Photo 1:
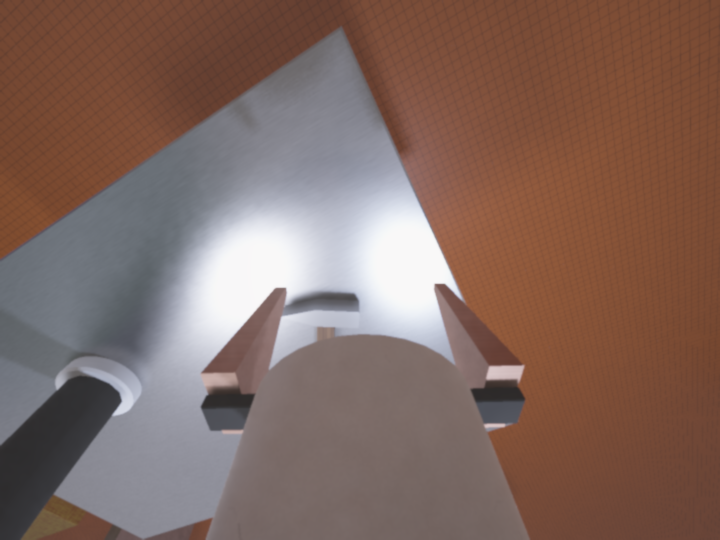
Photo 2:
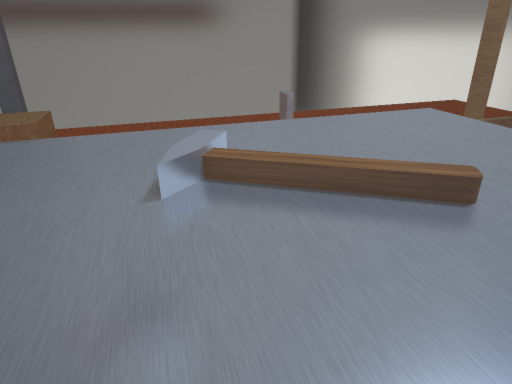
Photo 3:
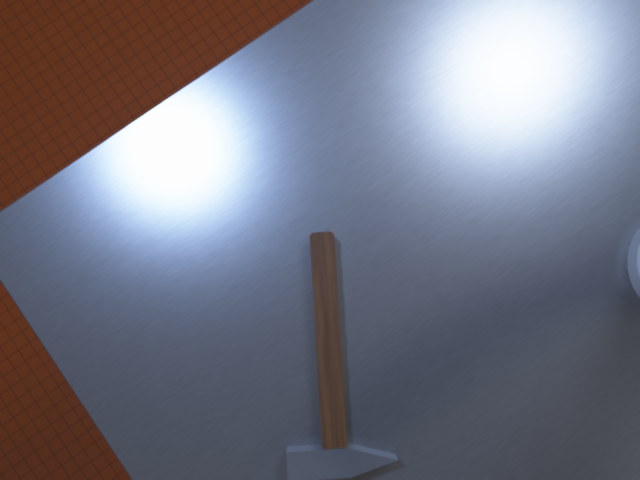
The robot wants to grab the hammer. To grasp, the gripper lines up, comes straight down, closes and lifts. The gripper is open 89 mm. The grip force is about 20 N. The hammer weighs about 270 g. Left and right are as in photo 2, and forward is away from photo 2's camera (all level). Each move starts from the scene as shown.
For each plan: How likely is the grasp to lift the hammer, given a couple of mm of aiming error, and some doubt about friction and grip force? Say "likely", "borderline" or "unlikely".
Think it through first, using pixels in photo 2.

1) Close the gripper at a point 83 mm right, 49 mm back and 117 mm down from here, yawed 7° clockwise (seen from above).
Open fingertips: (144, 177) and (207, 139)
Their height above the table: 10 mm
Way in: clear.
The fingers overlap it by 12 mm from their tips.
They meet a corner or a slope.
That's too steep for friction to hold.
Answer: unlikely

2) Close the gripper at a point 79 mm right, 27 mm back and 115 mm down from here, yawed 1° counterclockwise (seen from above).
Open fingertips: (155, 163) and (198, 130)
Their height above the table: 11 mm
Way in: clear.
Between the pads: nothing. They close 7 mm to the side of it.
Answer: unlikely
